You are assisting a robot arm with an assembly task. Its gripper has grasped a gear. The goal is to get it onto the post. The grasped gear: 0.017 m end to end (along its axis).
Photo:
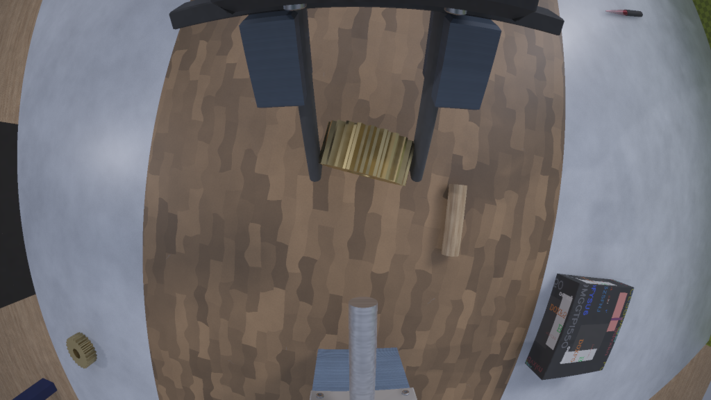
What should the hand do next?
Tilt the gear's tail end 15° to the left, pivoting on its leading end. Shift the gear 0.8 mm to the right and 12.2 mm nearer to the camera. Then guide it straight on.
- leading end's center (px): (361, 174)
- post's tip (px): (363, 302)
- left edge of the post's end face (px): (348, 301)
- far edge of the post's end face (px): (363, 296)
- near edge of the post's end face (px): (363, 307)
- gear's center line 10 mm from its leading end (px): (367, 150)
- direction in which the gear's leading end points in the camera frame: [-0.25, 0.97, 0.05]
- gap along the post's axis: 48.5 mm
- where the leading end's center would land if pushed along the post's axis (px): (361, 290)
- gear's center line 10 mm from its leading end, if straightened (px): (361, 149)
